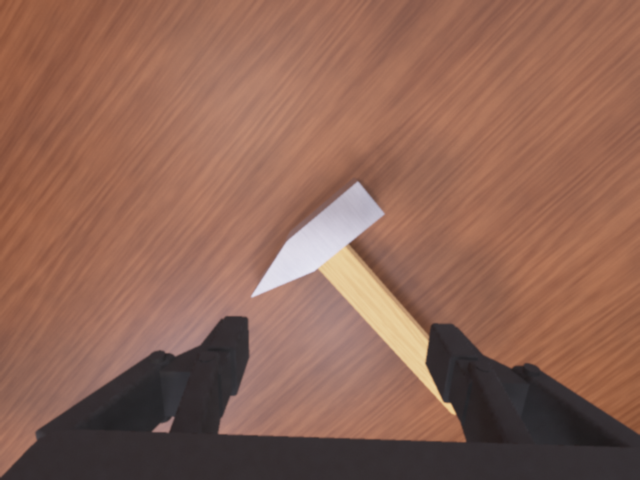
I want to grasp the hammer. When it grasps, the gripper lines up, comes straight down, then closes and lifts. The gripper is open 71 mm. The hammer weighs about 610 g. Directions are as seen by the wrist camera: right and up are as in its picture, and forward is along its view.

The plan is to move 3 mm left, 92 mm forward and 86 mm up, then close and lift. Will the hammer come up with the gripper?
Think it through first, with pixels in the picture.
Open fingertips: [273, 171] and [378, 175]
Their height above the table: 18 mm
Way in: clear.
The fingers overlap it by 10 mm from their tips.
They meet a corner or a slope.
That's too steep for friction to hold.
Answer: No.
